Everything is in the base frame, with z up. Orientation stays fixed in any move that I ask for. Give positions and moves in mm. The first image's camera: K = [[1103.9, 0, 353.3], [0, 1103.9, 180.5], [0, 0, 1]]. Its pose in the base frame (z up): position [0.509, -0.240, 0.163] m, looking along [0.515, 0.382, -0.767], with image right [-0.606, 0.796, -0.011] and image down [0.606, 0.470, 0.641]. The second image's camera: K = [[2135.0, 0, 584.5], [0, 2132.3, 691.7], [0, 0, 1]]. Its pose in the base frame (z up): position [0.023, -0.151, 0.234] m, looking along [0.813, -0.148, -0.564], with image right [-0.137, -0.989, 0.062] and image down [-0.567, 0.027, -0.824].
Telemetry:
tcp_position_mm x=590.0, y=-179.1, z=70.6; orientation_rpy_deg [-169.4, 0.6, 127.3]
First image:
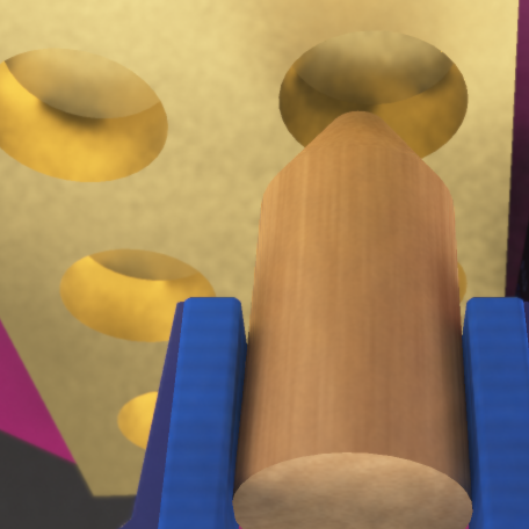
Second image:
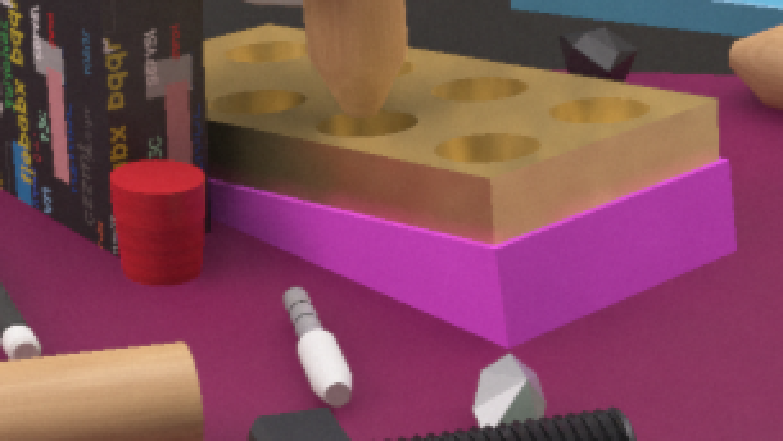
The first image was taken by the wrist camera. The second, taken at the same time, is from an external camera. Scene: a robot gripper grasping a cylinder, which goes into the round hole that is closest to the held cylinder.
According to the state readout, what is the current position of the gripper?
x=590.0, y=-179.1, z=70.6

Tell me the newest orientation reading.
[-169.4, 0.6, 127.3]
